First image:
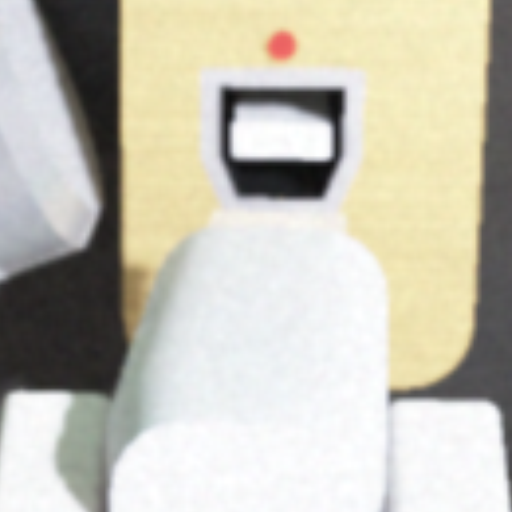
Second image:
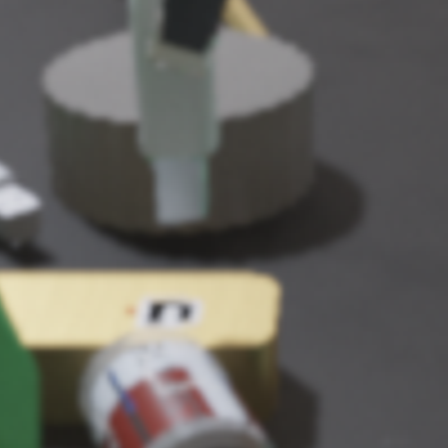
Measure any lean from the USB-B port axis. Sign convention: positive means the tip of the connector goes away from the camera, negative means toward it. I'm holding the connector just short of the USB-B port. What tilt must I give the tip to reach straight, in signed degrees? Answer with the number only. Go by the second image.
-2

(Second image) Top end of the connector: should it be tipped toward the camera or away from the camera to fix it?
away

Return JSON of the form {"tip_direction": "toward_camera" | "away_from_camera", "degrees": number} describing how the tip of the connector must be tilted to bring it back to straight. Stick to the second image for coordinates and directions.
{"tip_direction": "toward_camera", "degrees": 2}

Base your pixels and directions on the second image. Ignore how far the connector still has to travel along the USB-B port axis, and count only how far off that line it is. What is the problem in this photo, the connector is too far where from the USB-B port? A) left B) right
B

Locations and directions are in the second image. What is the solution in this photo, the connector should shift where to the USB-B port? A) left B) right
A

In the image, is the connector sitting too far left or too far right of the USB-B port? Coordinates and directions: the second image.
Right
